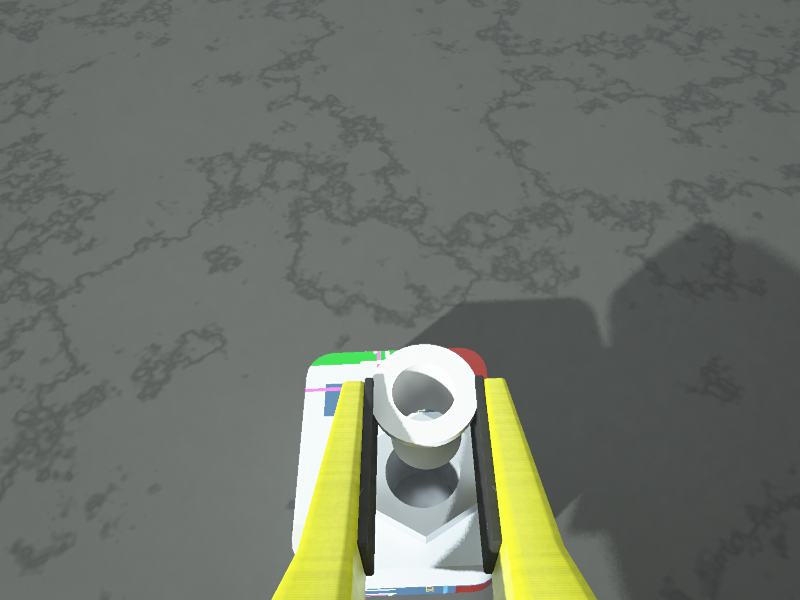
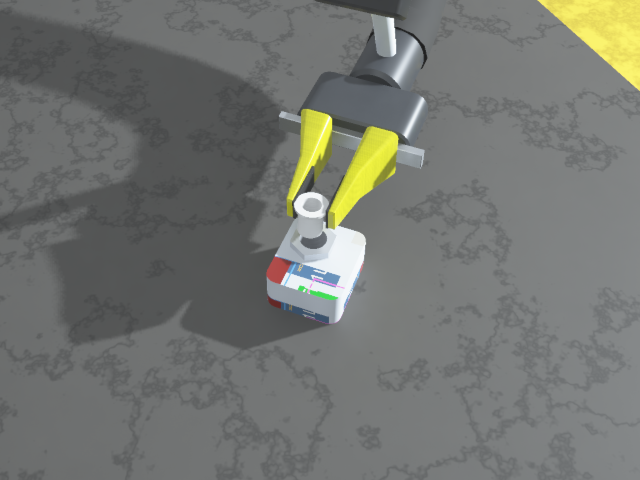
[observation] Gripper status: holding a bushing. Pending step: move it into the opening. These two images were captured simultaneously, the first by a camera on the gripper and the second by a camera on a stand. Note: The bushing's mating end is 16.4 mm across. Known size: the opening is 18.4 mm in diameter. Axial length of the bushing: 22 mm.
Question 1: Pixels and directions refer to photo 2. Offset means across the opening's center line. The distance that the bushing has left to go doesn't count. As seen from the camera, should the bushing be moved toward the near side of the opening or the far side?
far
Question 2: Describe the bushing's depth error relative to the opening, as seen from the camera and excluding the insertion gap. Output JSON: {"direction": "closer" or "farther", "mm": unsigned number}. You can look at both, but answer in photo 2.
{"direction": "closer", "mm": 2.8}
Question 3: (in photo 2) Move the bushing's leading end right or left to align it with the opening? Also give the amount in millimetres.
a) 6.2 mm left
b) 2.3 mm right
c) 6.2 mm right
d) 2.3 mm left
b
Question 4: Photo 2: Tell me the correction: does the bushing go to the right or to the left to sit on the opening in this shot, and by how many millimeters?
To the right, 2.3 millimeters
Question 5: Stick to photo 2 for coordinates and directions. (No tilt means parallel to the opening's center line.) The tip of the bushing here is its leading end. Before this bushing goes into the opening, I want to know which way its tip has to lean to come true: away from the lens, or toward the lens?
Away from the lens
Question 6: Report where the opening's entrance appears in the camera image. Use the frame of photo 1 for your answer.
(422, 470)
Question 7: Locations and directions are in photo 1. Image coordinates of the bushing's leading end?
(426, 434)
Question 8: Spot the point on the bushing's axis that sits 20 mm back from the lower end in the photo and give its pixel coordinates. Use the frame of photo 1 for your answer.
(423, 396)
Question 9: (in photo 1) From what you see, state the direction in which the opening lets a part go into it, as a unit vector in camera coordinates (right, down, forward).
[0.04, 0.62, 0.78]
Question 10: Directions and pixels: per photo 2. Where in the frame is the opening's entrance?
(313, 238)
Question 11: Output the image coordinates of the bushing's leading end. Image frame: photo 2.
(310, 229)
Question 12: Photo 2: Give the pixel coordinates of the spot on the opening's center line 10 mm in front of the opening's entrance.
(313, 228)
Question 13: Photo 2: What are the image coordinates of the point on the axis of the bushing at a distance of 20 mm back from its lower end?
(311, 207)
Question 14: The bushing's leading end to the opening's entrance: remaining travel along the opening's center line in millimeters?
12.7 mm
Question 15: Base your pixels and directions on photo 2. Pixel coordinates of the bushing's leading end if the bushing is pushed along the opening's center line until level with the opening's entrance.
(309, 241)
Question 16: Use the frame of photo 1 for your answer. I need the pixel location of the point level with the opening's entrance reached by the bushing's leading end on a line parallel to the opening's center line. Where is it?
(426, 457)
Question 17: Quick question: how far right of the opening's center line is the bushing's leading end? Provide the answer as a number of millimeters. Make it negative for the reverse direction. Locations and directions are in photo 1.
1.1
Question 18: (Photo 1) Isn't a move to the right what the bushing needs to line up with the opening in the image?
No
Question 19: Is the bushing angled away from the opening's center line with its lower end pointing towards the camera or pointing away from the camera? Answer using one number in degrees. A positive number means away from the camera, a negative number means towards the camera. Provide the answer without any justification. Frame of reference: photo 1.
3
